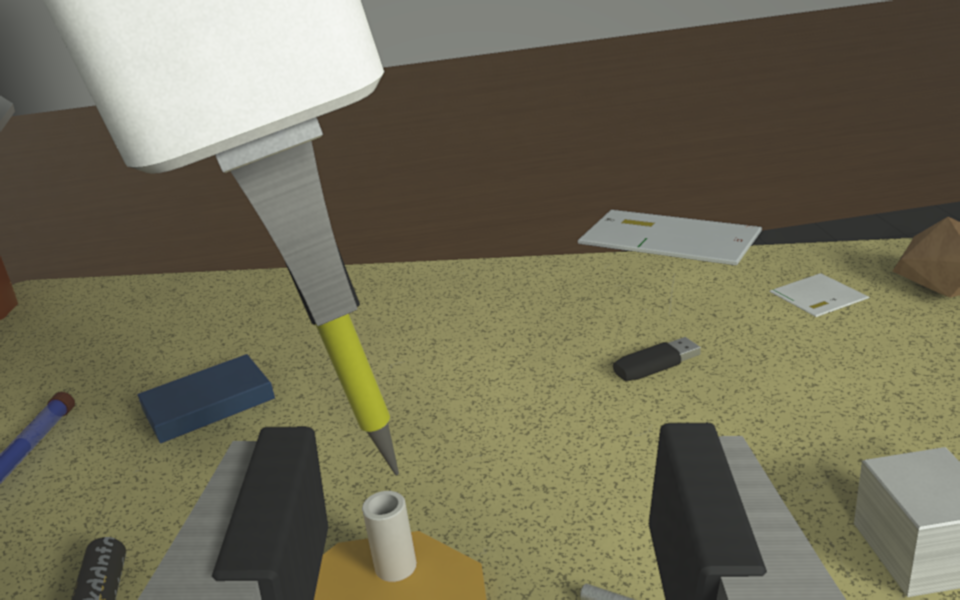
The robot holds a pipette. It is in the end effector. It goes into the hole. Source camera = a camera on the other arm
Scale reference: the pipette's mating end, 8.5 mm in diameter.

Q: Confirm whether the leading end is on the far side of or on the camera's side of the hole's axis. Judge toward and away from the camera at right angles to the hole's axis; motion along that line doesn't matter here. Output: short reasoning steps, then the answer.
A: Leading end at x=396, y=473, hole at x=383, y=504
Gap along the axis ≈ 2.4 mm
Pushed straight in, it lands at x=397, y=479
Its miss has a component of 21.6 px away from the camera
Scale that way ≈ 1.83 px/mm
Offset = 21.6 / 1.83 = 11.8 mm
So: Far side
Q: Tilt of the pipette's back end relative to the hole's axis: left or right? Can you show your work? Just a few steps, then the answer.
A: Leading end at x=396, y=473
50 mm back along its center line: x=349, y=359
If it were straight, that would be at x=374, y=352
The difference has a component of 26.0 px left
At about 3.1 px/mm, that's 26.0 / 3.1 = 8.4 mm
Its back end leans asin(8.4 / 50) = 10° that way, so its leading end points right
So: Left
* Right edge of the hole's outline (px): x=398, y=501
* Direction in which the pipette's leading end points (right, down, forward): [0.26, 0.84, 0.48]
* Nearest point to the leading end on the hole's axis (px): x=382, y=498
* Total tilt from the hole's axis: 10°
